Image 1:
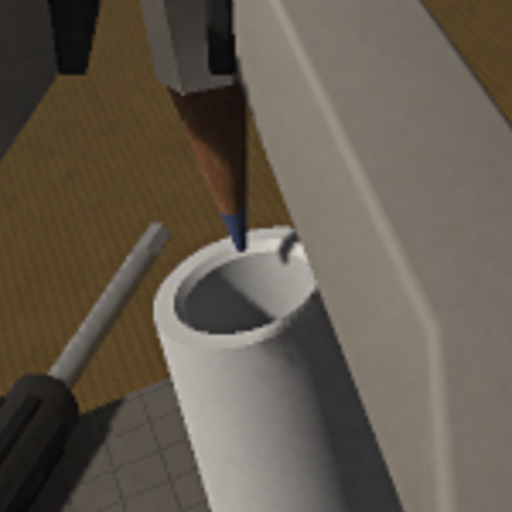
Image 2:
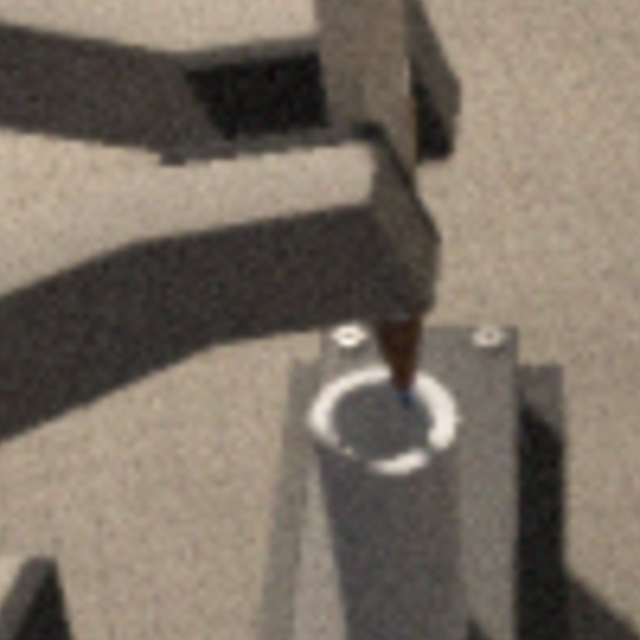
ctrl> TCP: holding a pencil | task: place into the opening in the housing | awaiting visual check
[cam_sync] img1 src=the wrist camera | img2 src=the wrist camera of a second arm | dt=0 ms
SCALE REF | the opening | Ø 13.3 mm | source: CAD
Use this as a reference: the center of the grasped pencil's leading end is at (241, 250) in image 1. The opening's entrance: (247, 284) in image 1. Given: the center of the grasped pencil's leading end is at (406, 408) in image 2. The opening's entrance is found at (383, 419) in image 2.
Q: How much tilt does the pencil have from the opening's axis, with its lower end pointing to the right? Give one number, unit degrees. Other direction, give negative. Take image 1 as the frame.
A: -3
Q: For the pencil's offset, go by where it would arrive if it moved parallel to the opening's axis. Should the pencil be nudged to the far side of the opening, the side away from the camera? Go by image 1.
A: No
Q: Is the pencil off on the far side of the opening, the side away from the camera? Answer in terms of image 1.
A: Yes
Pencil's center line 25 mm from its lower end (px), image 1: (198, 30)
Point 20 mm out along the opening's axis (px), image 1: (199, 111)
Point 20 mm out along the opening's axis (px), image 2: (370, 305)
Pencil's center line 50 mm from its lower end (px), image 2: (369, 95)
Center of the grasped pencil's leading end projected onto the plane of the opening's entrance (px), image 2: (407, 419)
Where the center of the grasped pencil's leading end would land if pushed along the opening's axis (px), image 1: (246, 266)
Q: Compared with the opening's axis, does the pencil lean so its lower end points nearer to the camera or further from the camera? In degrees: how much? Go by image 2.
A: Further, 3°
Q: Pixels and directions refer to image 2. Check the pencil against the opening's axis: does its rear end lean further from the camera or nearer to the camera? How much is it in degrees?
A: Nearer, 3°
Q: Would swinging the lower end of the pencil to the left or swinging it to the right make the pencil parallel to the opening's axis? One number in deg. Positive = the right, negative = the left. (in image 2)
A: -1
